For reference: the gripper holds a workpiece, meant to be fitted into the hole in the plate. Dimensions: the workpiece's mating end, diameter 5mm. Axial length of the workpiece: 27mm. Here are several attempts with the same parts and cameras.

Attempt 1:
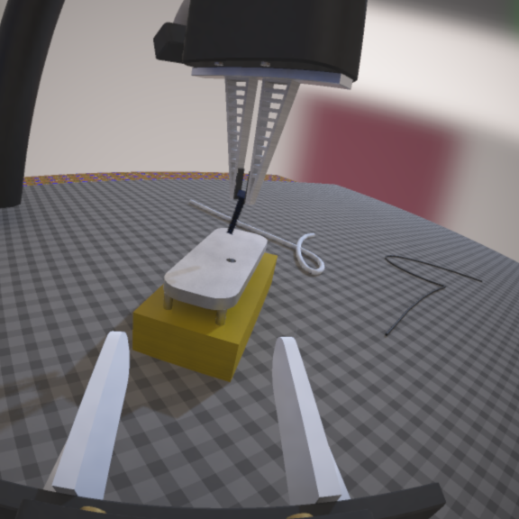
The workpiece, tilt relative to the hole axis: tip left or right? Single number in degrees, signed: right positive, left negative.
-12
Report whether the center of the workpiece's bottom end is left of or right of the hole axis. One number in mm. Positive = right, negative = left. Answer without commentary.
-3.8
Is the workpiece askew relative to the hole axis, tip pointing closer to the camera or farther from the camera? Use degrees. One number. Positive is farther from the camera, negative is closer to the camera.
-19
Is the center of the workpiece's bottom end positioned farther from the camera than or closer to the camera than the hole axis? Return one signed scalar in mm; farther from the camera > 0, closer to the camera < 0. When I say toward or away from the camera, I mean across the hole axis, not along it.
1.0
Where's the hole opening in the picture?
(231, 260)
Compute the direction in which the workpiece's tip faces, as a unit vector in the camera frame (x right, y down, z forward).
[-0.35, 0.93, 0.12]

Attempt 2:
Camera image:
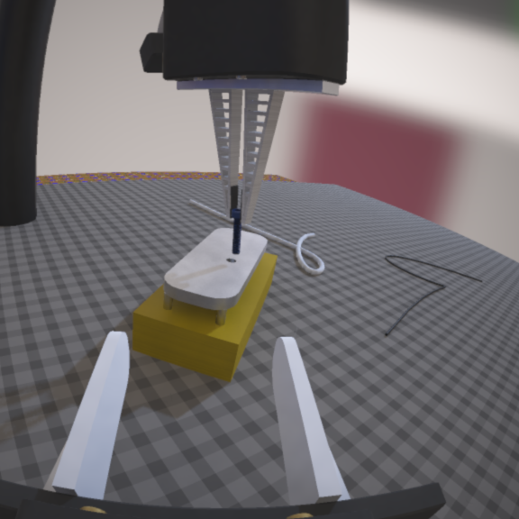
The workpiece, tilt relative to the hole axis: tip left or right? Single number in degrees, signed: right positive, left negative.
6
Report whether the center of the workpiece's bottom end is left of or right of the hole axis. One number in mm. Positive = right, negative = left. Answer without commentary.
2.1
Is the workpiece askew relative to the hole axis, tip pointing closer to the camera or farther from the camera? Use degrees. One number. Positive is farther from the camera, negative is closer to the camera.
4
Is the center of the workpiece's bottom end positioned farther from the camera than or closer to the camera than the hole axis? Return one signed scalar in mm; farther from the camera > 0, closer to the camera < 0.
-2.4
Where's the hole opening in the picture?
(231, 260)
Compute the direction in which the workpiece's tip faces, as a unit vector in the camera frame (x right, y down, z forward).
[-0.01, 0.88, 0.47]

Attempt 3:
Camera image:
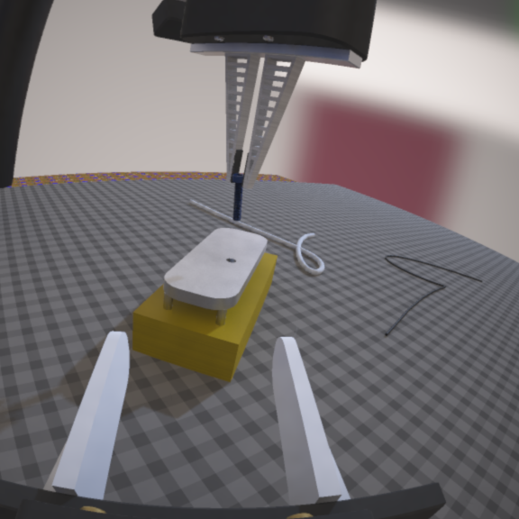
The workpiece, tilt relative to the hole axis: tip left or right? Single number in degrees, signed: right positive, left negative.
5
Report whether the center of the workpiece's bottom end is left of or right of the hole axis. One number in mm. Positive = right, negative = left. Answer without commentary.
-0.7
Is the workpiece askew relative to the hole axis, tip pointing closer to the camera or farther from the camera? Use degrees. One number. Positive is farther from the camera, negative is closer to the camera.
5
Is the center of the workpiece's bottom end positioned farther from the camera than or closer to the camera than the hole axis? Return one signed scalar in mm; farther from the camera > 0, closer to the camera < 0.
-1.6
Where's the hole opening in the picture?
(231, 260)
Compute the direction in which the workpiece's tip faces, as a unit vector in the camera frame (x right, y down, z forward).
[-0.02, 0.87, 0.49]

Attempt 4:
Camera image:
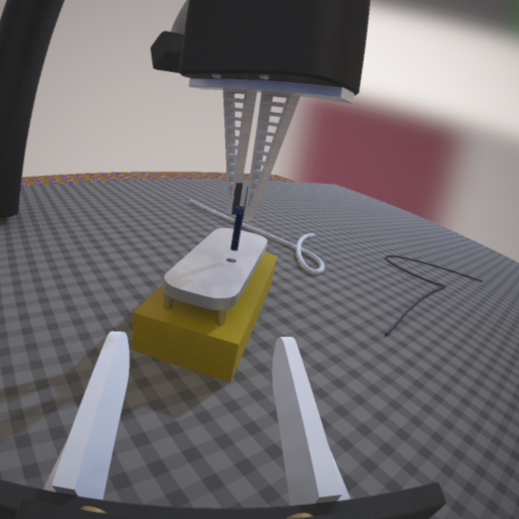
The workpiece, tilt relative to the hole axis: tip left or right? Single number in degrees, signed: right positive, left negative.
0
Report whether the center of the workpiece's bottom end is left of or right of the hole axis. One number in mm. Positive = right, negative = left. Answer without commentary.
0.6
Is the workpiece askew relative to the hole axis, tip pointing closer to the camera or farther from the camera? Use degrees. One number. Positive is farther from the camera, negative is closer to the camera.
-1
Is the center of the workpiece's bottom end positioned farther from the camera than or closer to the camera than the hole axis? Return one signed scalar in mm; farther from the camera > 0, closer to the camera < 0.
1.0
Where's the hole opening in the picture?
(231, 260)
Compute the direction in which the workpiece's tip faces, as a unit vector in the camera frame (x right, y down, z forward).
[-0.12, 0.90, 0.42]

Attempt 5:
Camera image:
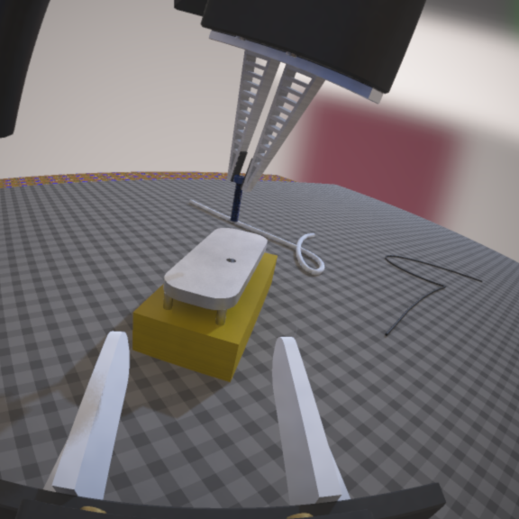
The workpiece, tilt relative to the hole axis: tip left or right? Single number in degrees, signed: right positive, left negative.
0
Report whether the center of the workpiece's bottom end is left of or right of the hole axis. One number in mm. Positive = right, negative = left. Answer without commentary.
-2.2
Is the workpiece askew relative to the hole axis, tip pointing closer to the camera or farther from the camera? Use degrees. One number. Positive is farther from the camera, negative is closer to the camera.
0
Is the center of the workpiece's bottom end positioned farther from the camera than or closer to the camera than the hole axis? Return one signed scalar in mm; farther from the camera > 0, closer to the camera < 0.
0.3
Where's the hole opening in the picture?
(231, 260)
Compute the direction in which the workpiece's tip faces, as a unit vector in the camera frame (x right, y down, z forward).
[-0.12, 0.89, 0.43]
